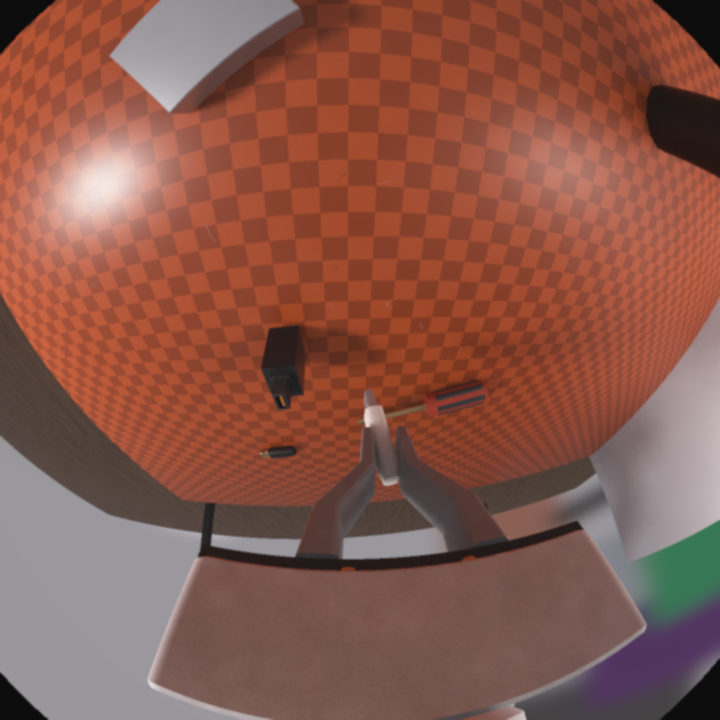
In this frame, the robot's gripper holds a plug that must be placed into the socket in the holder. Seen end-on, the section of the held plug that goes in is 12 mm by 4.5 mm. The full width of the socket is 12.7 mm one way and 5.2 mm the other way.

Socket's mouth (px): (281, 402)
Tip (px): (368, 395)
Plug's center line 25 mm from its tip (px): (378, 433)
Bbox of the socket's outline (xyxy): [274, 395, 287, 408]
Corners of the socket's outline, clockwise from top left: (274, 396), (282, 395), (287, 408), (279, 408)
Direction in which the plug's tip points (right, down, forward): [-0.19, -0.71, 0.67]
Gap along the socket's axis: 0.0074 m
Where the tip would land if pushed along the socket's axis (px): (366, 385)

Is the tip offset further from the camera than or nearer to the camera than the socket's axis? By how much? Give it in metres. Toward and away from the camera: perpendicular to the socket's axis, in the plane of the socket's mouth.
0.0155 m nearer

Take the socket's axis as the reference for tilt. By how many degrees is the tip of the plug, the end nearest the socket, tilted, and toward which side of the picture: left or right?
6.5° to the left

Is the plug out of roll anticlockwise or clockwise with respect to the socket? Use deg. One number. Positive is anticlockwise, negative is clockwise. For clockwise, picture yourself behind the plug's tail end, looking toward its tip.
-2.6

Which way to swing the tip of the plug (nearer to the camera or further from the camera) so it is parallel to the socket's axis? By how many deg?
0.5° further
